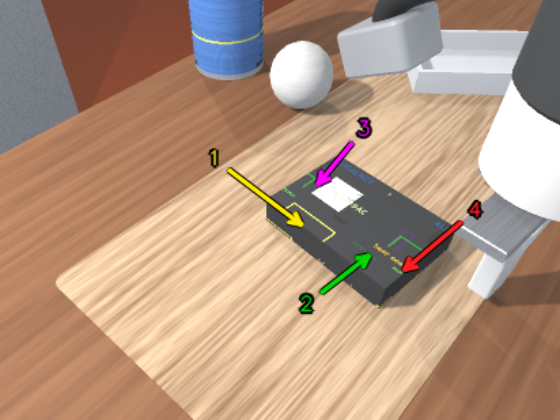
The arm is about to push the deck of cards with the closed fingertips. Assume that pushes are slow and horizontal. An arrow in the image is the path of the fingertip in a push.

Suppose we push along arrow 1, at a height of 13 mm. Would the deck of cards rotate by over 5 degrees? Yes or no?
Yes
